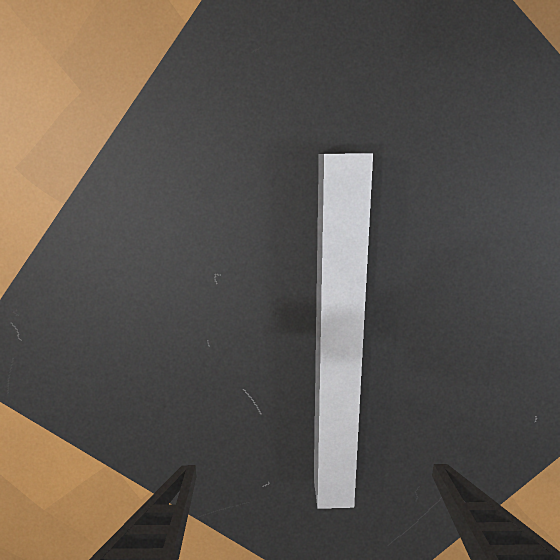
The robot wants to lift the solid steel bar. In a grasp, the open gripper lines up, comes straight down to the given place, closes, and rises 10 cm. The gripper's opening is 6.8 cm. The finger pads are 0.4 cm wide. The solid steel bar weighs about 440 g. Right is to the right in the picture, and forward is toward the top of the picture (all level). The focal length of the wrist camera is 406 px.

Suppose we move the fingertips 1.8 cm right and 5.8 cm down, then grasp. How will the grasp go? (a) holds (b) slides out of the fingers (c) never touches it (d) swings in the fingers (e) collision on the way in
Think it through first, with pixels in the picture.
Open fingertips: (264, 367) and (424, 367)
Their height above the table: 2.4 cm
Way in: clear.
Between the pads: nothing. They close 0.5 cm short of it.
Answer: c

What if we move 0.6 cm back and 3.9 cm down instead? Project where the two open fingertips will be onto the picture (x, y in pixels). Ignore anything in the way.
(215, 406) and (392, 406)

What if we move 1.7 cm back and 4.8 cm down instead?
(219, 416) and (384, 416)
